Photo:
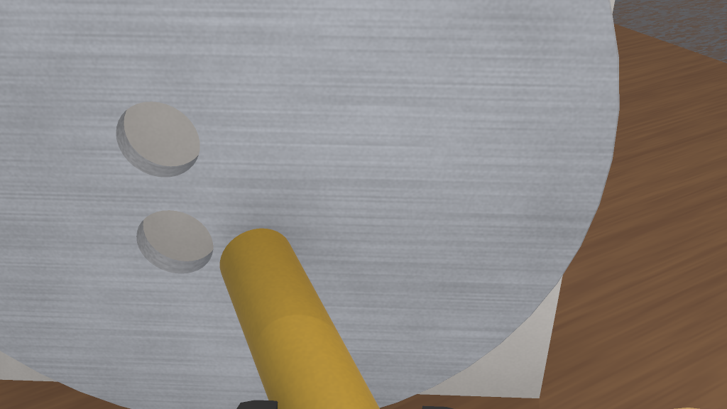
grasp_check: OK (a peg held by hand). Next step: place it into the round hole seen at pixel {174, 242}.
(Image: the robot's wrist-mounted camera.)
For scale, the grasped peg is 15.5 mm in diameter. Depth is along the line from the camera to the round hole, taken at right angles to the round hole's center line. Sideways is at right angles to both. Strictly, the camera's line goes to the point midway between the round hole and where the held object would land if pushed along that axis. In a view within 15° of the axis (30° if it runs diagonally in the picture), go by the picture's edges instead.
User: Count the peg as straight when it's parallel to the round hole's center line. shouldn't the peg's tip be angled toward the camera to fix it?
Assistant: yes

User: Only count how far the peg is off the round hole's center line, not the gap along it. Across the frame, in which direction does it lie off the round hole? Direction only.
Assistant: right

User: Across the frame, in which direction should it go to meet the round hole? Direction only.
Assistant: left

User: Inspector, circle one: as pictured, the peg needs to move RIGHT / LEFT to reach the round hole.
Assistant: Left

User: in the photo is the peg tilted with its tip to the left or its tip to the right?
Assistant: left

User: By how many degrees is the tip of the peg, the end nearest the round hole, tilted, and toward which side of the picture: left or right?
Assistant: 21.9° to the left
